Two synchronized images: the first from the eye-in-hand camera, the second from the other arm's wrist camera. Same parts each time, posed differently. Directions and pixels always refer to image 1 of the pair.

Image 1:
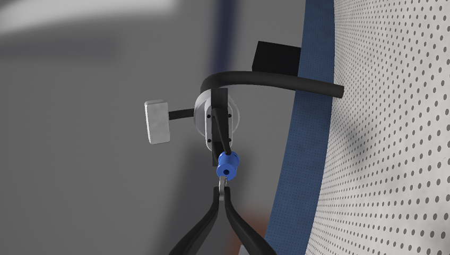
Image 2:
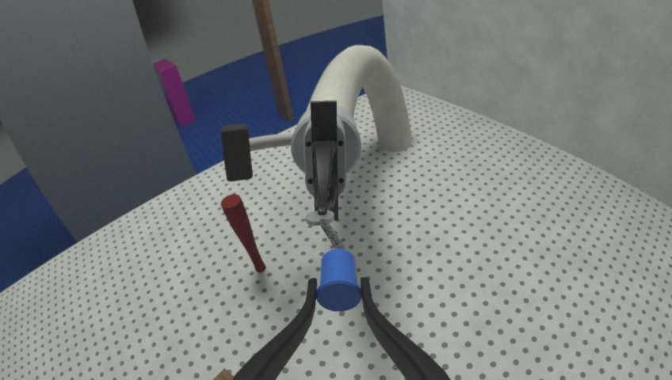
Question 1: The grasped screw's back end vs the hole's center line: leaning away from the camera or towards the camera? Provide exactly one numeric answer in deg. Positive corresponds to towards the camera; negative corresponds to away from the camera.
+21
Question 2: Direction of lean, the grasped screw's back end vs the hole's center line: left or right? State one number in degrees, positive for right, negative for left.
0
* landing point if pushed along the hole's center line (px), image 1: [225, 173]
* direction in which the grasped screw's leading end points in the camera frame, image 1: [0.04, 0.04, 1.00]

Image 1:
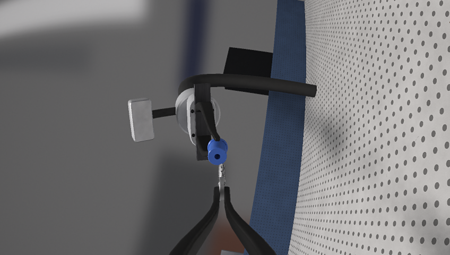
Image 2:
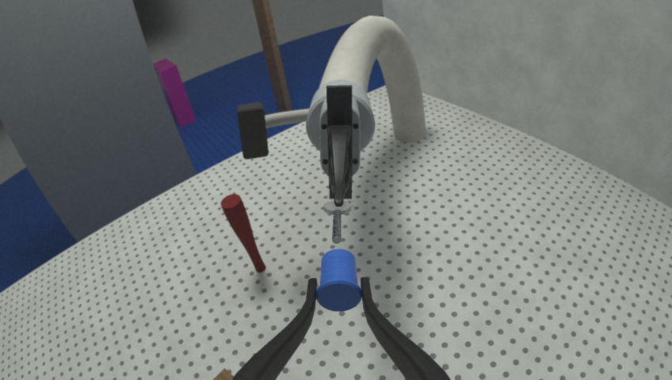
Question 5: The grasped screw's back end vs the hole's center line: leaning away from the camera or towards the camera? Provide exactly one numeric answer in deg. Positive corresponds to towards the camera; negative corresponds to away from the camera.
-1
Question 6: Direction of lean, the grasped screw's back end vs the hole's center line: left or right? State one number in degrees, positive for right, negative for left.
0
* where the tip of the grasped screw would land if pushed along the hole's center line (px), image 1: [221, 155]
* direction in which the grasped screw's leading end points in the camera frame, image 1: [-0.02, -0.30, 0.95]

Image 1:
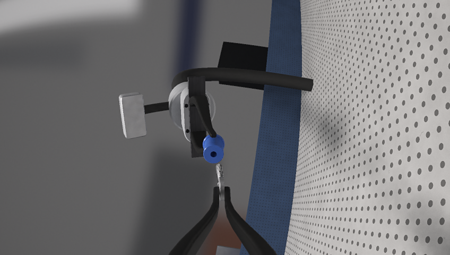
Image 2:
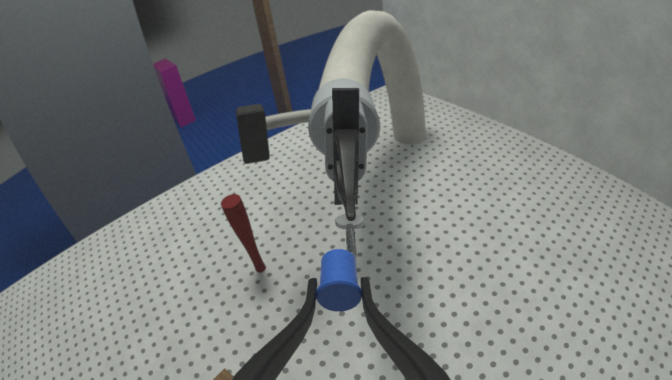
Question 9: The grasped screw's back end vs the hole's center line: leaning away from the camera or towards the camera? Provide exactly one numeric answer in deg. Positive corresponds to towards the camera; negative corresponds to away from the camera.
0
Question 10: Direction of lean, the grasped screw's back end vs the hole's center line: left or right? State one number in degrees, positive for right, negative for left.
+2
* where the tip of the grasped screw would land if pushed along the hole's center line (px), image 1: [218, 161]
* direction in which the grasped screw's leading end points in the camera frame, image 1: [-0.08, -0.30, 0.95]

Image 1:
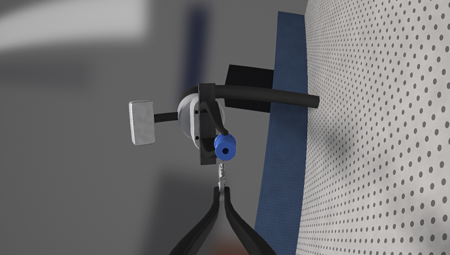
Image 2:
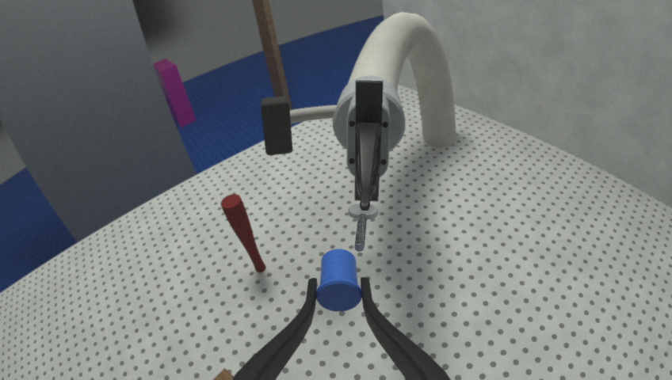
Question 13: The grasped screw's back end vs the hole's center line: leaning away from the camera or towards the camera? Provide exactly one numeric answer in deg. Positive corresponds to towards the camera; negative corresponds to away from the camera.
-7
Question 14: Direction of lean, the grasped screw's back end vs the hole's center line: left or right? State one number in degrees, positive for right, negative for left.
0
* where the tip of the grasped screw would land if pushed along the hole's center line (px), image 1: [221, 163]
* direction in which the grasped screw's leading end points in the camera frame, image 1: [-0.02, -0.32, 0.95]

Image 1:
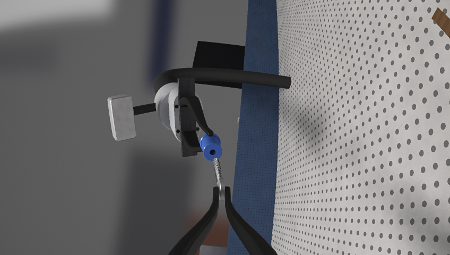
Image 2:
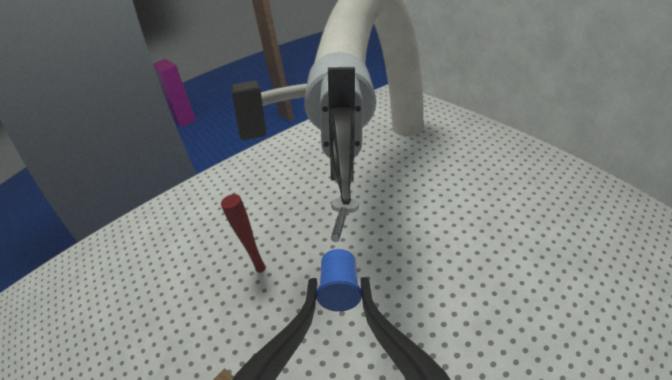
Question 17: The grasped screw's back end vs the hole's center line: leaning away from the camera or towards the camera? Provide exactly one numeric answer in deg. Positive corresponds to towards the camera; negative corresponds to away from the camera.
-10
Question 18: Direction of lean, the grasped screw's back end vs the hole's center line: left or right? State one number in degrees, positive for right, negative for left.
-3
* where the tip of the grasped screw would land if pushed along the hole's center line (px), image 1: [213, 150]
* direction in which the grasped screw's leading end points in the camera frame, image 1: [-0.14, -0.47, 0.87]

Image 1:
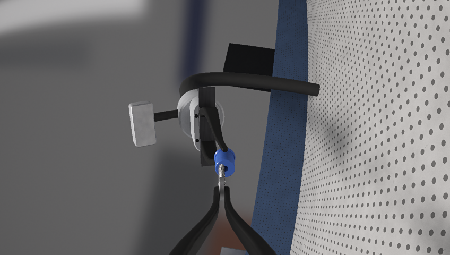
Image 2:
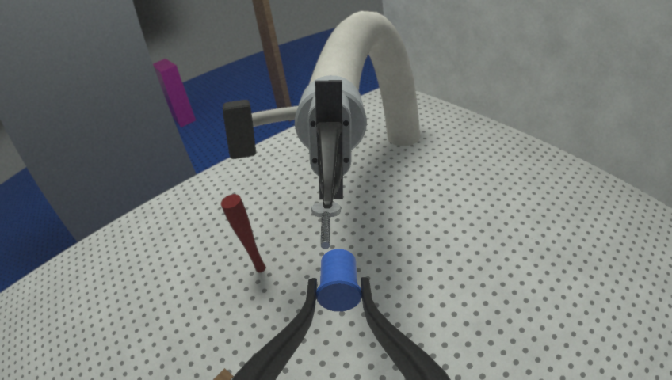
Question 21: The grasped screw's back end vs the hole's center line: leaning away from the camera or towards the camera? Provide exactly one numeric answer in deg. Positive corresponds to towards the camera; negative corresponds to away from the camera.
0
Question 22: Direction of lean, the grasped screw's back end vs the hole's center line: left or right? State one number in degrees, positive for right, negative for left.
0
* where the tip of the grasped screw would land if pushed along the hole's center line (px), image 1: [221, 161]
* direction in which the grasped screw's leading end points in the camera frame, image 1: [-0.02, -0.29, 0.96]
